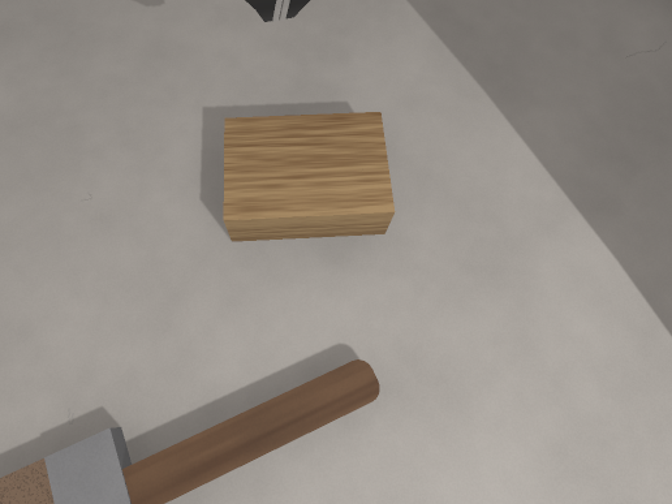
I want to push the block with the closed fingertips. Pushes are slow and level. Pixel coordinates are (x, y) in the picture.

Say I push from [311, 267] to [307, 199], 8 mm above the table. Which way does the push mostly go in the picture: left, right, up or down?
up

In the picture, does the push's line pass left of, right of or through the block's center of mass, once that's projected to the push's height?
Through it

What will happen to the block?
It slides along with almost no turn.
